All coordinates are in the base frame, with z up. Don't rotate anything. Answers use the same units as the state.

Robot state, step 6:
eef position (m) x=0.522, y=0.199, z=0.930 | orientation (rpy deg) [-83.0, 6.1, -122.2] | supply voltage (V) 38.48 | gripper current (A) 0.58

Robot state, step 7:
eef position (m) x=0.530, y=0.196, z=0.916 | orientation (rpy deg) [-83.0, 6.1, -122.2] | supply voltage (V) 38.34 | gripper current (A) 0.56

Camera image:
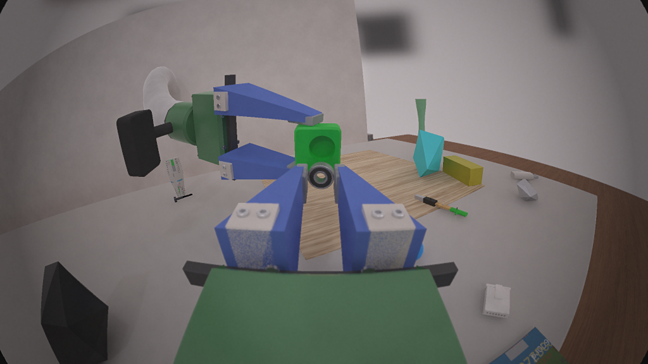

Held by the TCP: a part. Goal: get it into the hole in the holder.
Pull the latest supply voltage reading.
38.34 V
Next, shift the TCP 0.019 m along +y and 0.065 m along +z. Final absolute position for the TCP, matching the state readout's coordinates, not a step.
x=0.530, y=0.215, z=0.981
